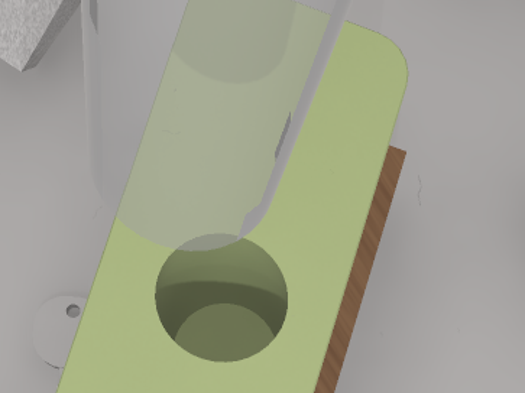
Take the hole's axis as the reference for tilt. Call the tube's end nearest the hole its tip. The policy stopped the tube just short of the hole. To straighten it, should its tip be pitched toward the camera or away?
Its tip should be pitched away from the camera.

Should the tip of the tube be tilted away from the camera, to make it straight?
Yes

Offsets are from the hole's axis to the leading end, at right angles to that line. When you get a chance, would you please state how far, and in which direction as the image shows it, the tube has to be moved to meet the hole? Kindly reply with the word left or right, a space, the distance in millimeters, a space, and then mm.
right 3.9 mm

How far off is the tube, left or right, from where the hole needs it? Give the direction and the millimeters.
3.9 mm left

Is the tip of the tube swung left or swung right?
It's swung left.
